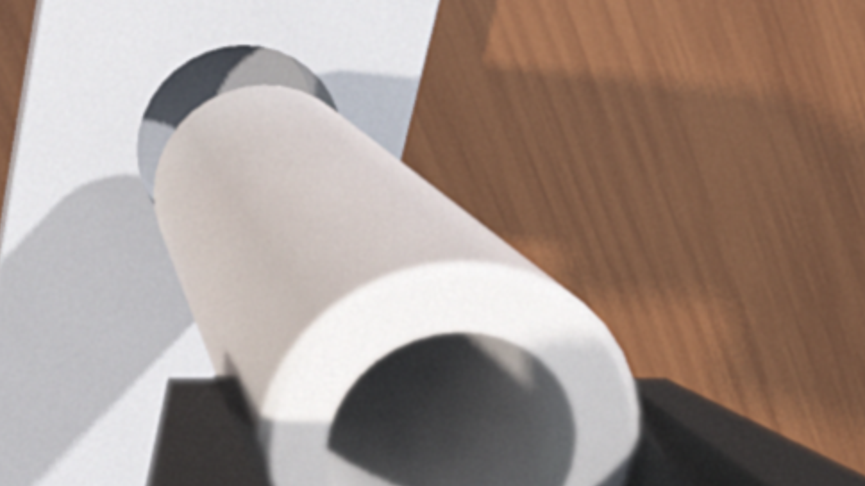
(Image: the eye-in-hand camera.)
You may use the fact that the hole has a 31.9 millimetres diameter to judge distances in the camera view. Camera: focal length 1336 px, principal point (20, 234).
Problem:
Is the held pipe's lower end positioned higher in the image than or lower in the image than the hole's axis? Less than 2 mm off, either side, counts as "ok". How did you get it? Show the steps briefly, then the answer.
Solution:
Tip at (260, 191), hole at (239, 147)
Gap along the axis ≈ 24.8 mm
Pushed straight in, it lands at (232, 152)
Its miss has a component of 5.1 px toward the bottom of the picture
Scale that way ≈ 6.32 px/mm
Offset = 5.1 / 6.32 = 0.8 mm
=> ok
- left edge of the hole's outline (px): (136, 147)
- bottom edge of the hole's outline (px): (234, 246)
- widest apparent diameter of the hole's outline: 208 px
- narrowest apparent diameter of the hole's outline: 197 px
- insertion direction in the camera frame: [0.00, -0.27, 0.96]
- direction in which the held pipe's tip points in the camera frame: [0.00, -0.26, 0.96]
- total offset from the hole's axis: 1.3 mm
